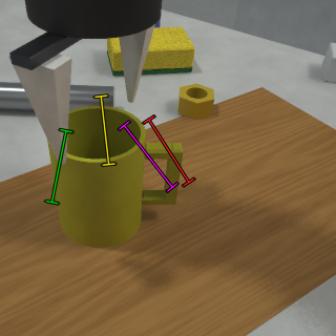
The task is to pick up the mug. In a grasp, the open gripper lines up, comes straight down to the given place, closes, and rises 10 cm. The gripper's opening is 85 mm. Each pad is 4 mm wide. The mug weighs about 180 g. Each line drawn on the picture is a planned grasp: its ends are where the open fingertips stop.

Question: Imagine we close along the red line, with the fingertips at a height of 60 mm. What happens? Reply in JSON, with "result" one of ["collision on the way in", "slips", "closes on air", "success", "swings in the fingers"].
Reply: {"result": "success"}
